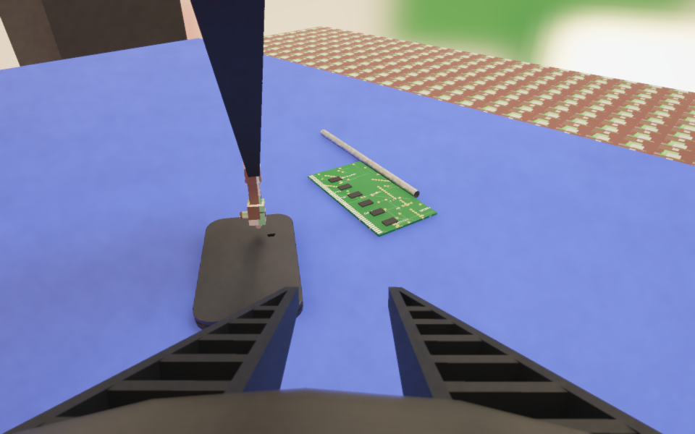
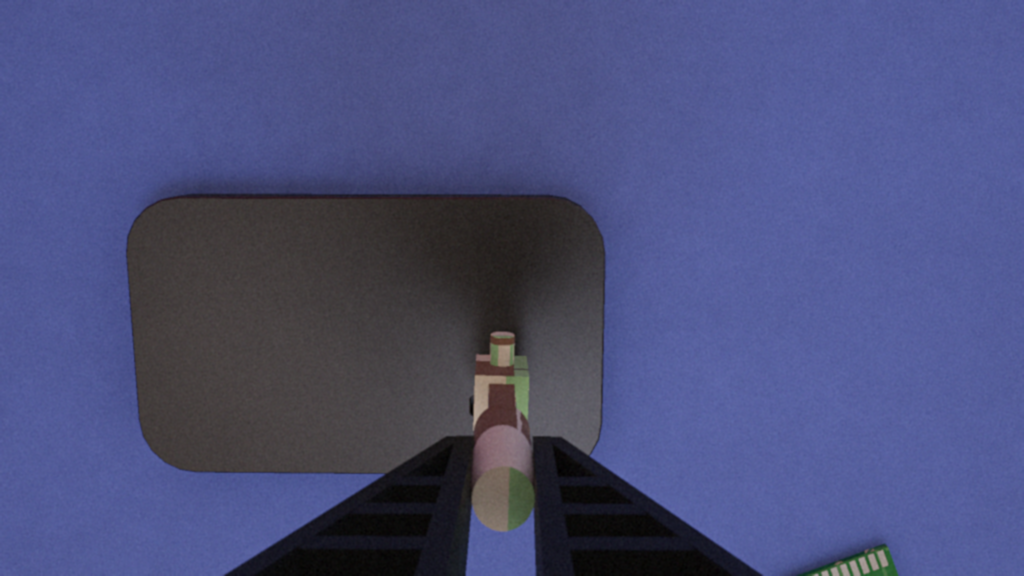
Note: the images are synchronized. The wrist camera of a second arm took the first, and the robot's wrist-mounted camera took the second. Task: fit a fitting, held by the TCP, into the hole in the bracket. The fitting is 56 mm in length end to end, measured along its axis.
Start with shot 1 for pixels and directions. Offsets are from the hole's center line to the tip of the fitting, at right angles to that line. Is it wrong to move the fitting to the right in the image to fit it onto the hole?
No
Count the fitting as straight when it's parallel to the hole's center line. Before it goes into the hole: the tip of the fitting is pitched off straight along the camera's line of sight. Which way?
Toward the lens
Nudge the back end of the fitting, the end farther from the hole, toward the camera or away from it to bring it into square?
Toward the camera
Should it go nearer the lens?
Yes
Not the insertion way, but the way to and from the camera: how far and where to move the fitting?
5 mm closer to the camera
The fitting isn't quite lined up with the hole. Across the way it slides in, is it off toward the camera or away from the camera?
away
